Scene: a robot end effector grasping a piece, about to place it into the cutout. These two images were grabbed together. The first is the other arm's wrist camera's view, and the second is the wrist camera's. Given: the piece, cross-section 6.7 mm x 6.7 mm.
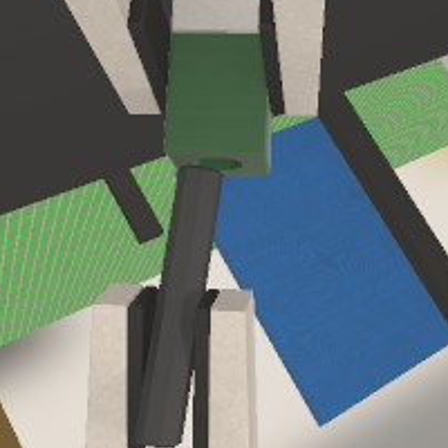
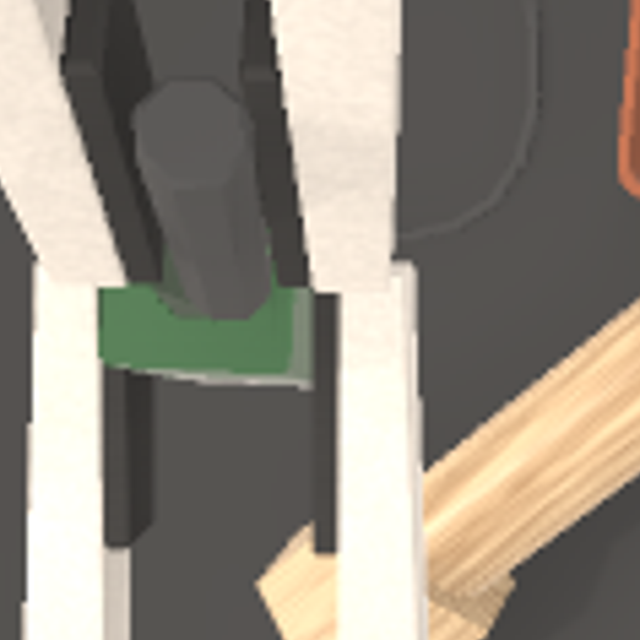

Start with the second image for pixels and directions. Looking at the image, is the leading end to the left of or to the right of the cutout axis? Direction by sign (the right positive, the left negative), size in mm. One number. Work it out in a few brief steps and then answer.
Leading end at [229, 279], cutout at [197, 273]
Gap along the axis ≈ 0.9 mm
Pushed straight in, it lands at [231, 280]
Its miss has a component of 33.4 px to the right
Scale that way ≈ 12.54 px/mm
Offset = 33.4 / 12.54 = 2.7 mm
Answer: 2.7

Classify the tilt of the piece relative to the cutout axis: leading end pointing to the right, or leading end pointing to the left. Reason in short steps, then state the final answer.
Leading end at [229, 279]
30 mm back along its center line: [205, 185]
If it were straight, that would be at [143, 238]
The difference has a component of 60.9 px to the right
At about 15.56 px/mm, that's 60.9 / 15.56 = 3.9 mm
Its tail end leans asin(3.9 / 30) = 7° that way, so its leading end points to the left
Answer: left

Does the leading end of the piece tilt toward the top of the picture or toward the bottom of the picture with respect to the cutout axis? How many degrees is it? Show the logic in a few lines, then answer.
Leading end at [229, 279]
30 mm back along its center line: [205, 185]
If it were straight, that would be at [143, 238]
The difference has a component of 54.1 px toward the top of the picture
At about 15.64 px/mm, that's 54.1 / 15.64 = 3.5 mm
Its tail end leans asin(3.5 / 30) = 7° that way, so its leading end points toward the bottom of the picture
Answer: down, 7 deg
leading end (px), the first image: [201, 168]
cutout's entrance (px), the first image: [219, 164]
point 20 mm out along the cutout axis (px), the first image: [213, 288]
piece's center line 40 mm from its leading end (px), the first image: [160, 424]
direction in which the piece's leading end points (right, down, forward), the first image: [0.13, -0.98, 0.13]
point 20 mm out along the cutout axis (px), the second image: [140, 247]
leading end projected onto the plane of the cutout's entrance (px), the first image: [202, 163]

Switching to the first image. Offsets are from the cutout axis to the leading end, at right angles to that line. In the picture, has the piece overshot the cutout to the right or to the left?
It has overshot to the left.
